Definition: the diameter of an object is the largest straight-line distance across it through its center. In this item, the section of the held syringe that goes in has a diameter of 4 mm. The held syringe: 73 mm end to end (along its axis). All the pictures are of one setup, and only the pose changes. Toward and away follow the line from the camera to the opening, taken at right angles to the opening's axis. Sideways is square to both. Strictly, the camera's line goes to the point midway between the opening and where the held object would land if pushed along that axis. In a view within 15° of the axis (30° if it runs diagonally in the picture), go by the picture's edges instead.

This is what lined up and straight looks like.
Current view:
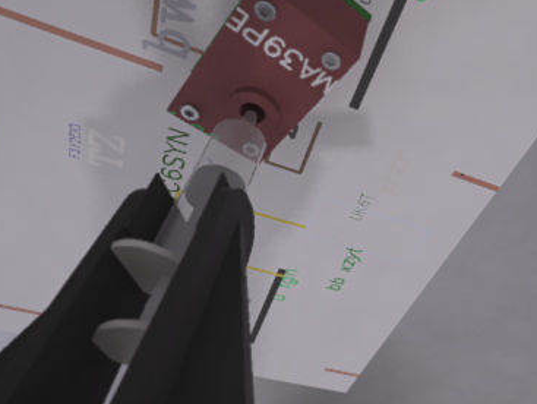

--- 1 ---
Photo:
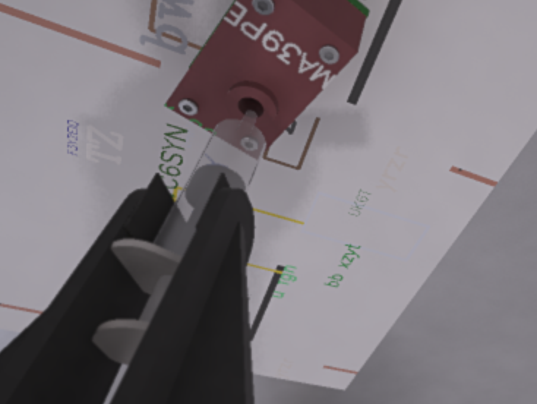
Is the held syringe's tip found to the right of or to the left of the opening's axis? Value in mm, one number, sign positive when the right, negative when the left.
1.0
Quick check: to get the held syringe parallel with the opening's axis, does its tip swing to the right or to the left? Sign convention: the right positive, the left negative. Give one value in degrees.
-0.3
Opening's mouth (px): (250, 107)
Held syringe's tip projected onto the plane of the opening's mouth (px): (253, 110)
